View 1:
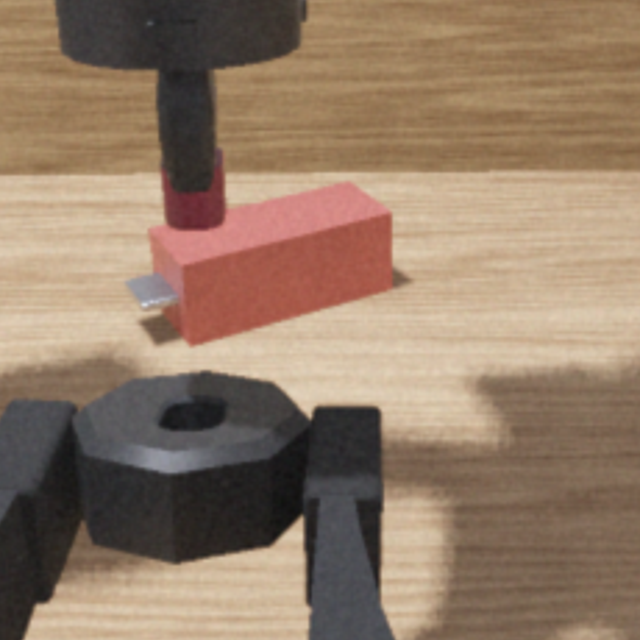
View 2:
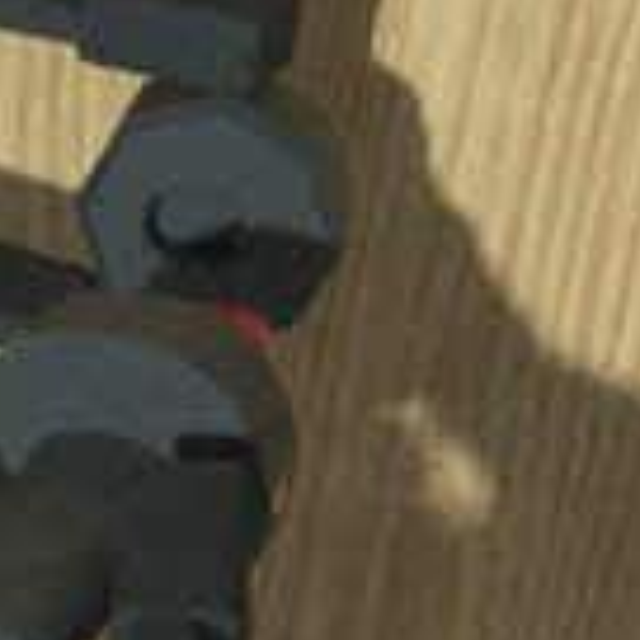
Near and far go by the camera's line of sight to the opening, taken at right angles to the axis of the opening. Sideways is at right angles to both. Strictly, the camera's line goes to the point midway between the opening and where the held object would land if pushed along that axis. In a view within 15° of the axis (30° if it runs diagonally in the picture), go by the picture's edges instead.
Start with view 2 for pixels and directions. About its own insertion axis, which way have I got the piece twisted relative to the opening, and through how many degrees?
Counterclockwise, through 6 degrees.
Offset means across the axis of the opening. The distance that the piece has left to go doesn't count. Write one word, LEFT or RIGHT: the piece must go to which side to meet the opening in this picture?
LEFT
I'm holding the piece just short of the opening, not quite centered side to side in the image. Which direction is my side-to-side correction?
Leftward.
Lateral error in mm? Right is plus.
8.5 mm
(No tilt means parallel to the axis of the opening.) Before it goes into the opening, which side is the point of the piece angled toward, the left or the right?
It's angled toward the right.
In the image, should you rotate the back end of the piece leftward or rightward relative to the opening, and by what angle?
Rightward, 10°
